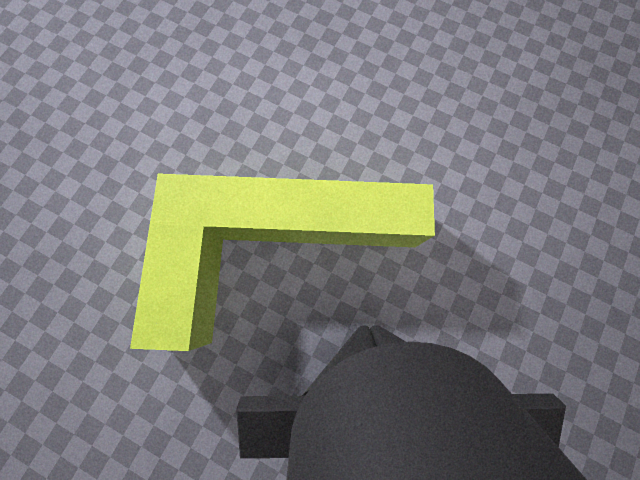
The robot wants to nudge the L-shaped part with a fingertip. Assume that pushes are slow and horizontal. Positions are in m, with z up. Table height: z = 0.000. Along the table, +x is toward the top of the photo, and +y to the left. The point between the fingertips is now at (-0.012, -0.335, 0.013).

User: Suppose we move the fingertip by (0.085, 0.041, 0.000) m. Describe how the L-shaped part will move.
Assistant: It slides, and turns counterclockwise by about 40° (seen from above).
